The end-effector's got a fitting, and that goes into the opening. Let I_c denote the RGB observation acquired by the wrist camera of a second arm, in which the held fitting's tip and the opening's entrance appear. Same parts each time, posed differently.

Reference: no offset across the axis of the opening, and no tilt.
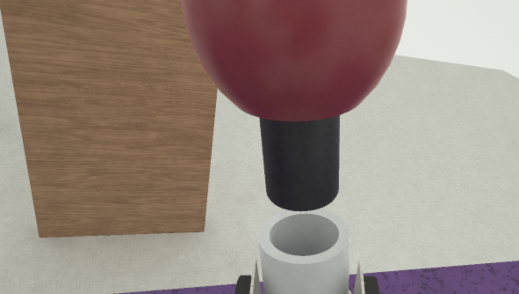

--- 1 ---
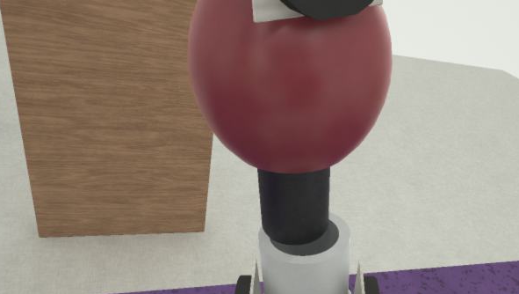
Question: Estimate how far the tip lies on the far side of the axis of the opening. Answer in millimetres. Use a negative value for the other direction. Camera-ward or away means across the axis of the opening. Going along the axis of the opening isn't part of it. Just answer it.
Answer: +2.8
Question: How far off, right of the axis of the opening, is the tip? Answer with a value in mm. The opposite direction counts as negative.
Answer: -1.9
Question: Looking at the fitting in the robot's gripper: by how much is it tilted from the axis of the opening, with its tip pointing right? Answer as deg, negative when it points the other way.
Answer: -1
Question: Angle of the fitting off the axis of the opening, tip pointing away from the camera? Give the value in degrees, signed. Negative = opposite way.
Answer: +2

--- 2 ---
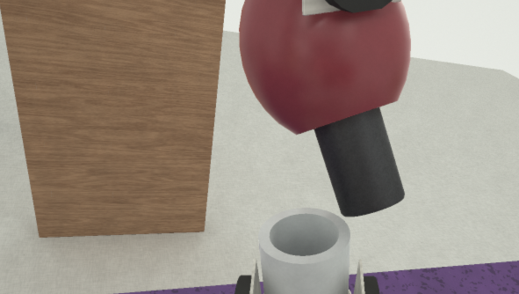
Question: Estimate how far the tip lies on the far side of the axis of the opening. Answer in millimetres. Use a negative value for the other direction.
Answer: +6.1
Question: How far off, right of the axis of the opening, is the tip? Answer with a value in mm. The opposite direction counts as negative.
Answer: +15.4
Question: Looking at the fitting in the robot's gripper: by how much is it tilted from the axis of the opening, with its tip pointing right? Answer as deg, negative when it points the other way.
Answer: +19
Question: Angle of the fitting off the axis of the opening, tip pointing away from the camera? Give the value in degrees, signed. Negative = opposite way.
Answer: -23

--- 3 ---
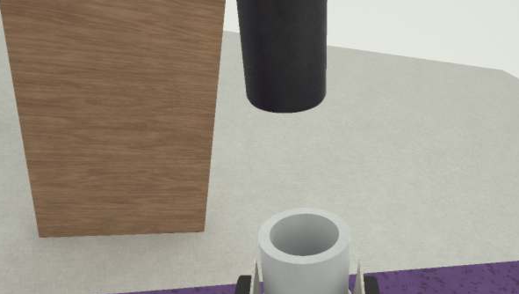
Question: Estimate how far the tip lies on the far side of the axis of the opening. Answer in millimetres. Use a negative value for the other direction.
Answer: +3.7
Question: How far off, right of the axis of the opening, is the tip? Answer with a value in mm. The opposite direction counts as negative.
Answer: -2.3
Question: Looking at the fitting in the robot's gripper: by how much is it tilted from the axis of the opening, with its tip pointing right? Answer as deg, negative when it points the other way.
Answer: -1
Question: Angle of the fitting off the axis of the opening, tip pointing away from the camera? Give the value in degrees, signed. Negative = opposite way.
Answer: +4

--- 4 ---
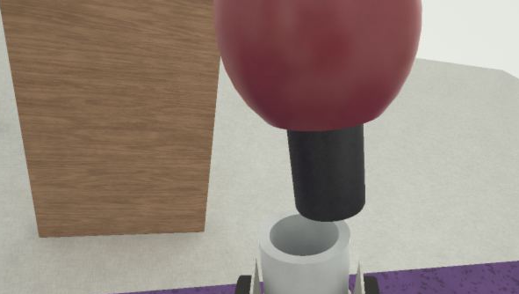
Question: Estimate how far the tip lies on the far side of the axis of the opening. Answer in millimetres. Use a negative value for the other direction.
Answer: +0.9
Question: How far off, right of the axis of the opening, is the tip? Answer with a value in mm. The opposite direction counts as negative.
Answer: +5.8
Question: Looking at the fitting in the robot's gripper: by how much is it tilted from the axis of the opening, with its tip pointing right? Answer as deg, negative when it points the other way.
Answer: +4
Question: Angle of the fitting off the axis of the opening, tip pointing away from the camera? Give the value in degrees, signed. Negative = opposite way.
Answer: -5

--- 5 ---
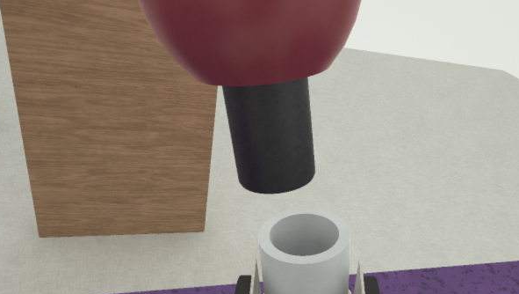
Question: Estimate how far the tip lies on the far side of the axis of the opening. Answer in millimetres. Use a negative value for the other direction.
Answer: -2.8
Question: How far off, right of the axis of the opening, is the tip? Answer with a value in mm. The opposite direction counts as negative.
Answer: -4.9
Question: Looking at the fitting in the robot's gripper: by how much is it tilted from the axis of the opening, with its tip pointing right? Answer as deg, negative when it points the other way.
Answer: +3
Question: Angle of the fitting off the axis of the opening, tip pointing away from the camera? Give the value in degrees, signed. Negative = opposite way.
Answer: -5
